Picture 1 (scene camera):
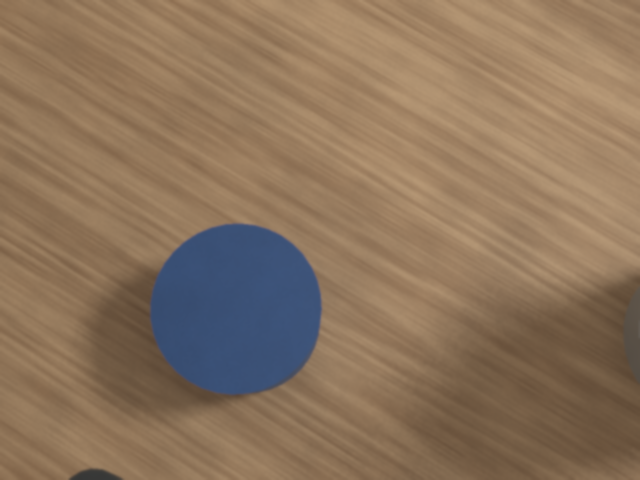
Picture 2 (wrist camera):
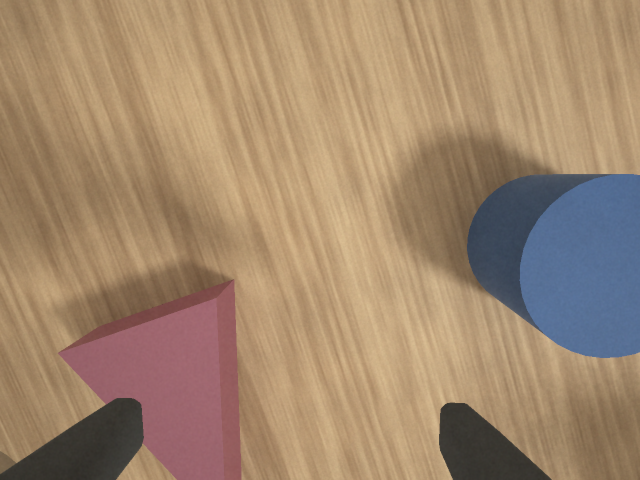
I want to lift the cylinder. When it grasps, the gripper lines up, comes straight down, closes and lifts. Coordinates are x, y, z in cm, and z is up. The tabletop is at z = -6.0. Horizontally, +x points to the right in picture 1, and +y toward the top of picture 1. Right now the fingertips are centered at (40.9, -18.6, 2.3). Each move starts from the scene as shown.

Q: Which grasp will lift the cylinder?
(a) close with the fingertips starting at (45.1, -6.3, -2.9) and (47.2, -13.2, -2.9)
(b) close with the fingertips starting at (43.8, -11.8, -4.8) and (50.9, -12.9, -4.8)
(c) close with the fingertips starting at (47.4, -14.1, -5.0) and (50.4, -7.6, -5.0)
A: (a)
